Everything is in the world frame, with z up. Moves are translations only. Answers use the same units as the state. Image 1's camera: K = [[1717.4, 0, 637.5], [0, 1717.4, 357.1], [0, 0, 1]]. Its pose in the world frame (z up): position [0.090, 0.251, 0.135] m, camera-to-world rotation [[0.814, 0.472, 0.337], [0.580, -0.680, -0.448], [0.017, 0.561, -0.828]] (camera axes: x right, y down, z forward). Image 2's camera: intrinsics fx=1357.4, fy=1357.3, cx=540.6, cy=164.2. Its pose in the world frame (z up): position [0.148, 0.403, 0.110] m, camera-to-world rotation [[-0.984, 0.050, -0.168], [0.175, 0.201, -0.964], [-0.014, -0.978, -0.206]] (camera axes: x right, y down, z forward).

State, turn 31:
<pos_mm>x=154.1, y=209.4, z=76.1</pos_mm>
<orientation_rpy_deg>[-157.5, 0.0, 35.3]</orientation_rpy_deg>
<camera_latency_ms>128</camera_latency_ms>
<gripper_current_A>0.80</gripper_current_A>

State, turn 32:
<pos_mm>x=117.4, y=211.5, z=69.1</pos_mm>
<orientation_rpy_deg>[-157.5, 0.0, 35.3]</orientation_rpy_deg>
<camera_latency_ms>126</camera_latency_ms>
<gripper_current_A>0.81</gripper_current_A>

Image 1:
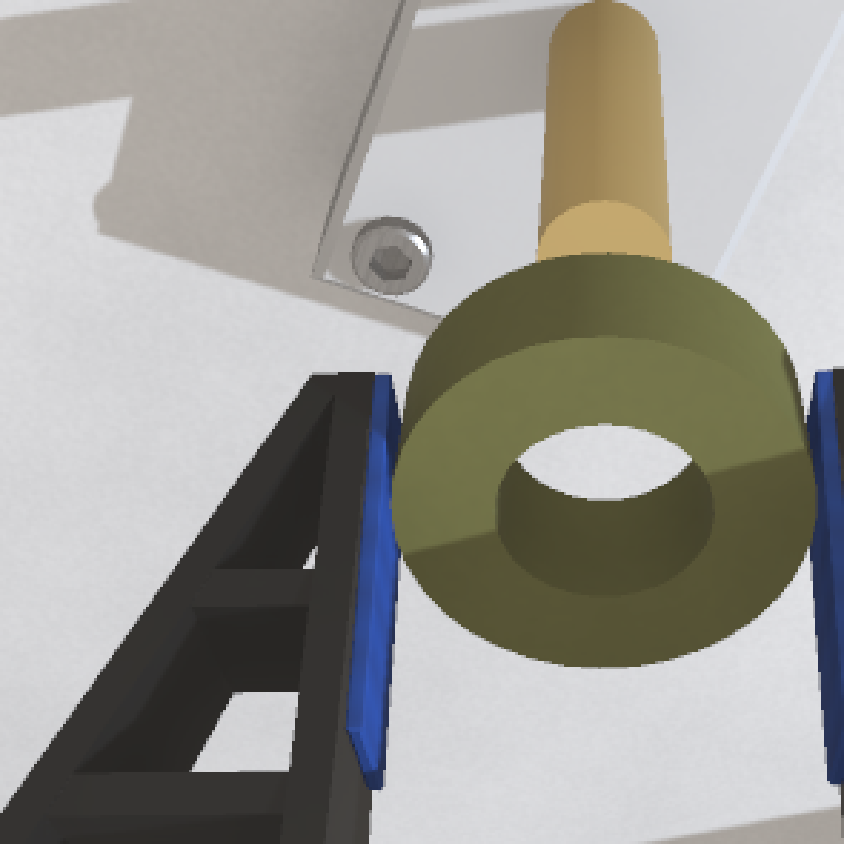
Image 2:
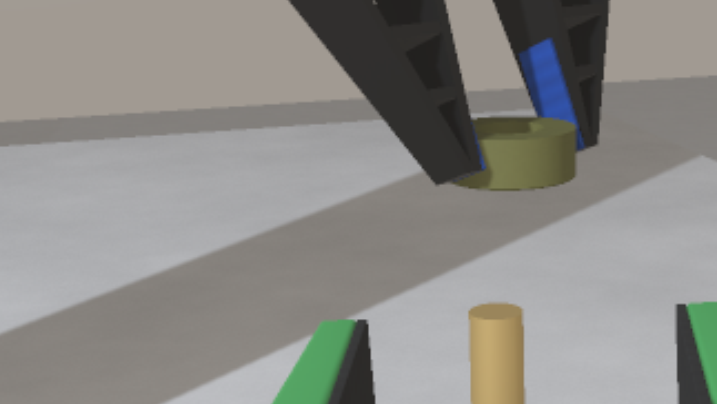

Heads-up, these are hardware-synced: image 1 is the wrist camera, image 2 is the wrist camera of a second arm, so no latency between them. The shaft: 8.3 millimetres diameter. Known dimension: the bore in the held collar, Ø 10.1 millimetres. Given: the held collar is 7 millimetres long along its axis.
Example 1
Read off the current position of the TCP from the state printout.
x=117.4, y=211.5, z=69.1
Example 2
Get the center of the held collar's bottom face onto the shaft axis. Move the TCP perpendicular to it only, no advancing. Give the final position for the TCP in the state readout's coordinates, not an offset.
x=119.6, y=208.4, z=69.1
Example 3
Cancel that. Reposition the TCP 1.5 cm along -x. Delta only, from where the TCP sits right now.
x=-15.0, y=0.0, z=0.0
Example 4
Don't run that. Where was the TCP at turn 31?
x=154.1, y=209.4, z=76.1
